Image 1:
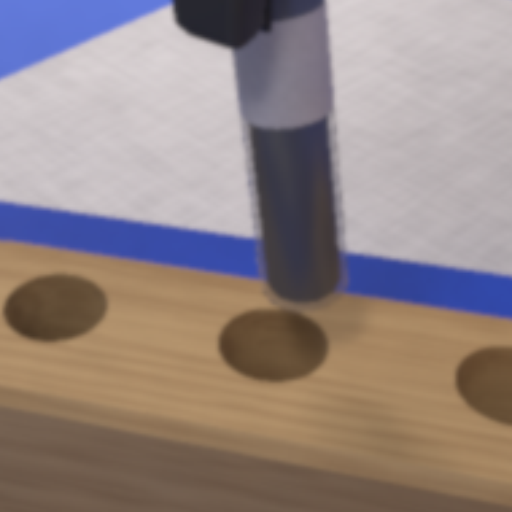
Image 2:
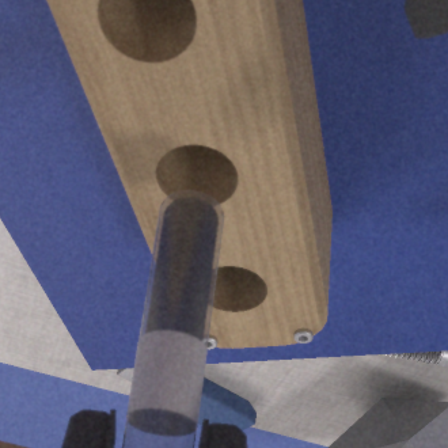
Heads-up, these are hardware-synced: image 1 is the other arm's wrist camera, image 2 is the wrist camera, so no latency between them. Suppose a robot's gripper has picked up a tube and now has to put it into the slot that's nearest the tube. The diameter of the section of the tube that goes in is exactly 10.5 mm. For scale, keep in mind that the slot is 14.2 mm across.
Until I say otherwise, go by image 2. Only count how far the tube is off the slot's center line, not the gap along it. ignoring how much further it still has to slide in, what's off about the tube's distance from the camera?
it's too close

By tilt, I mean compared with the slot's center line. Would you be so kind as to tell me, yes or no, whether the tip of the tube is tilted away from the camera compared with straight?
No

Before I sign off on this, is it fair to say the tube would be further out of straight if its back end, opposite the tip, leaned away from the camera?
Yes
